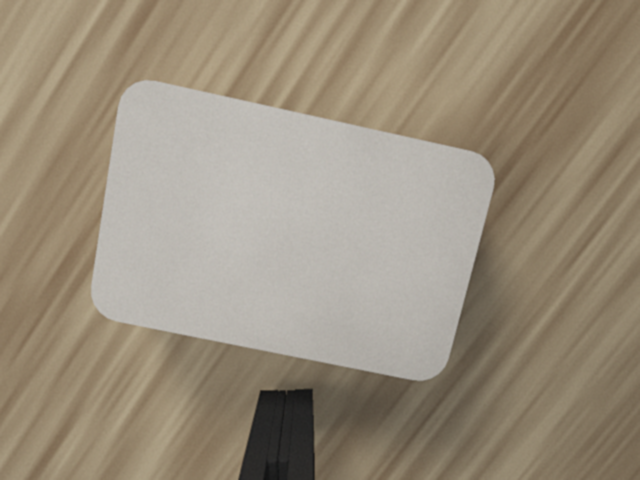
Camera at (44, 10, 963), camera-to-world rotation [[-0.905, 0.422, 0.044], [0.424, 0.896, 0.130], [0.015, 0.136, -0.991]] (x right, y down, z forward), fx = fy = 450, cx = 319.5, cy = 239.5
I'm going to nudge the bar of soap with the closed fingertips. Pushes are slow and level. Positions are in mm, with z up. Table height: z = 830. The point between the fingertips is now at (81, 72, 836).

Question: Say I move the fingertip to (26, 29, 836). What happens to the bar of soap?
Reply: It slides, and turns counterclockwise by about 45° (seen from above).

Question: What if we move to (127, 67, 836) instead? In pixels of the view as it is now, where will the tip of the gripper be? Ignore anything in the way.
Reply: (143, 465)

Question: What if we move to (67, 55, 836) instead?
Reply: (306, 349)
